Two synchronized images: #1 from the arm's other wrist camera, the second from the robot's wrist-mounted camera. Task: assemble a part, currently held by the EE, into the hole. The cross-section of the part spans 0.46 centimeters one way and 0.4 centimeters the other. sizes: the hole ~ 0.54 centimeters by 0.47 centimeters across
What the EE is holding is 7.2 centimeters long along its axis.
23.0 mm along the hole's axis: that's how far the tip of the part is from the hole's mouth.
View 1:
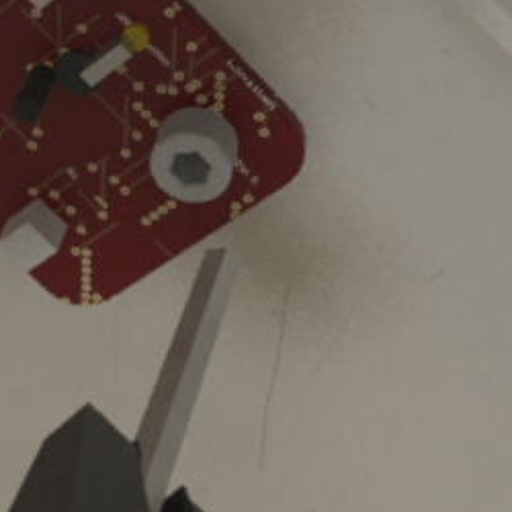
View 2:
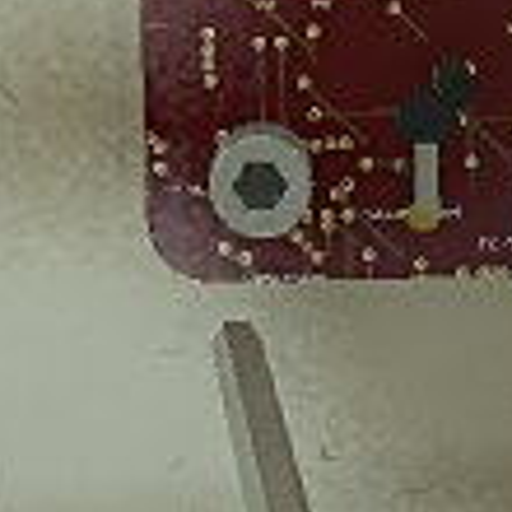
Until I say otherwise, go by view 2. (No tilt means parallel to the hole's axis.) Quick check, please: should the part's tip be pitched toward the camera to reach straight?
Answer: No
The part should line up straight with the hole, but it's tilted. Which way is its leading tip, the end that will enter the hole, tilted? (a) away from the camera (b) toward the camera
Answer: b
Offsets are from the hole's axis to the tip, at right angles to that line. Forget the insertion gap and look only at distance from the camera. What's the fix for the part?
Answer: Move it toward the camera.
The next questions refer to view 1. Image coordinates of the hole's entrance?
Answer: (190, 169)
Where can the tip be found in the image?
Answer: (220, 263)
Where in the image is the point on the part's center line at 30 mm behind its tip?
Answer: (161, 430)
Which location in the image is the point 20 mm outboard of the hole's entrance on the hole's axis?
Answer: (161, 268)
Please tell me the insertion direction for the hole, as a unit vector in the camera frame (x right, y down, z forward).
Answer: [0.22, -0.41, 0.88]
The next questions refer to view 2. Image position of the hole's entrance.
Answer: (260, 187)
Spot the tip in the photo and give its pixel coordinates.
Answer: (235, 341)
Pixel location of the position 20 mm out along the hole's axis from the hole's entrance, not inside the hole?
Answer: (256, 242)
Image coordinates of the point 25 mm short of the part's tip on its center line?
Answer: (268, 469)
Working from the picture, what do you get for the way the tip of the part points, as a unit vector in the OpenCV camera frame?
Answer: [-0.12, -0.15, 0.98]
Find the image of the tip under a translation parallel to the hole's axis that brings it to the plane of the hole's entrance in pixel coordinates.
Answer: (243, 266)
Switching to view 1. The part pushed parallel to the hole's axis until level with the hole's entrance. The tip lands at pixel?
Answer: (247, 148)
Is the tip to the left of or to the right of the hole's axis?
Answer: right
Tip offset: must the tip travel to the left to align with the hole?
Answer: yes
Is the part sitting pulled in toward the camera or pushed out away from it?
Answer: Pulled in toward the camera, 5 mm.
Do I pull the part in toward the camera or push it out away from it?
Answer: Push it out away from the camera, 5 mm.
